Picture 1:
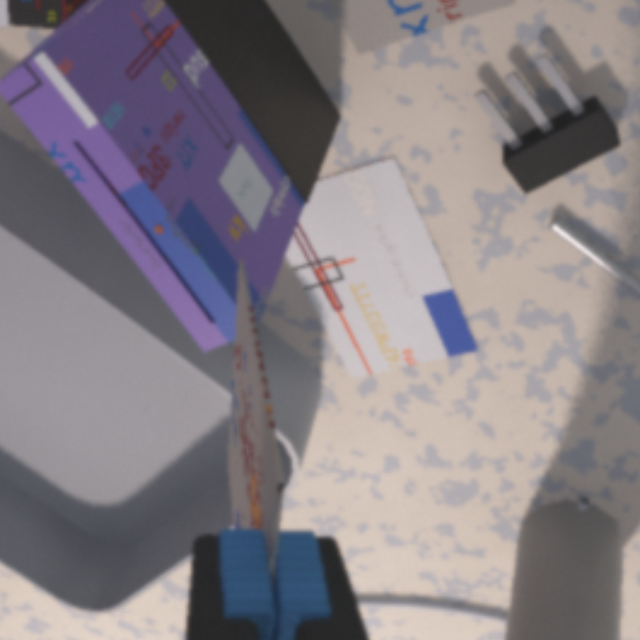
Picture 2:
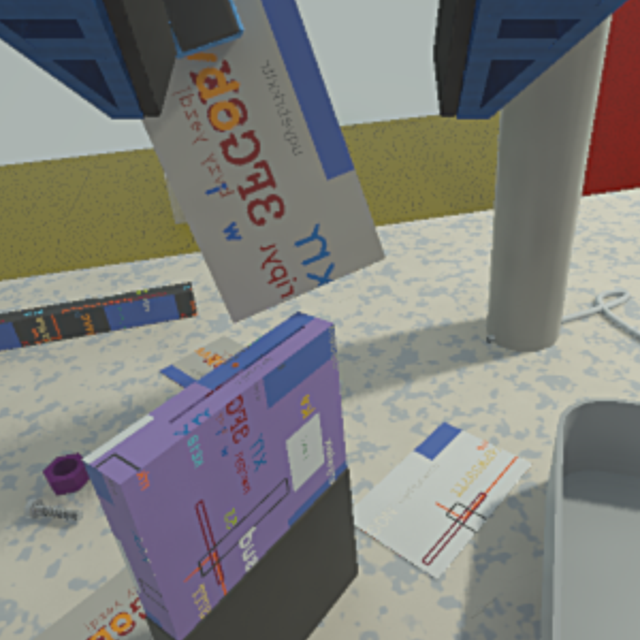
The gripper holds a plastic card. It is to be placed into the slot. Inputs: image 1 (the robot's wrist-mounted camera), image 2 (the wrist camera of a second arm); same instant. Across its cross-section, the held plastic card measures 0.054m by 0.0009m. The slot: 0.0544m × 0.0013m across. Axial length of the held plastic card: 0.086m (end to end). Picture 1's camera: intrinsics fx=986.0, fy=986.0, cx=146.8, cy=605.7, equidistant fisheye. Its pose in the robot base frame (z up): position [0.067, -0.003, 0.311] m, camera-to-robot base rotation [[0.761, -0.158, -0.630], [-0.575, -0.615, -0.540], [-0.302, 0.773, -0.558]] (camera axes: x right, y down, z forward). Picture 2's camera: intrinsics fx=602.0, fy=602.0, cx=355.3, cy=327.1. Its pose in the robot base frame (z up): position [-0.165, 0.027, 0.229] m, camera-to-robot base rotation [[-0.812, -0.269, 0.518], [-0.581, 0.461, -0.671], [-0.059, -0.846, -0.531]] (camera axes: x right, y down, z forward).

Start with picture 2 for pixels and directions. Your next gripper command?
Tilt the plastic card's rear end 14° right and 15° towards the camera, pivoting on its tip. Twist it 35° counterclockwise, as seen from its rear end. Shift the plastic card 23.7 mm left and 26.8 mm towards the camera. Then slide it straight in.
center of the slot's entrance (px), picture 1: (147, 234)
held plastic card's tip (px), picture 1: (235, 366)
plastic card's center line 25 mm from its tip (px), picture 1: (242, 422)
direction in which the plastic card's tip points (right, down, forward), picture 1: [0.01, -0.67, 0.74]
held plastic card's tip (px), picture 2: (311, 290)
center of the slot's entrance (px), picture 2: (243, 369)
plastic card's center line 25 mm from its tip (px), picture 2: (282, 217)
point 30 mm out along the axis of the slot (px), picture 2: (225, 276)
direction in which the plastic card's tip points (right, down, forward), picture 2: [0.34, 0.89, 0.31]
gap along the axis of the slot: 8.1 mm
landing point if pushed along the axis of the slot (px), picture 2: (313, 311)
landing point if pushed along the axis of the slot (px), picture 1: (243, 345)
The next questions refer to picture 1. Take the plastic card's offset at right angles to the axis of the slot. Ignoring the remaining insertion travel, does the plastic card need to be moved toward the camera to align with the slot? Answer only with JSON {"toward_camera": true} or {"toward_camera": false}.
{"toward_camera": true}
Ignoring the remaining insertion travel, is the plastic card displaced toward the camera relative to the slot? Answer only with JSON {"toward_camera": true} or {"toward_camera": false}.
{"toward_camera": false}
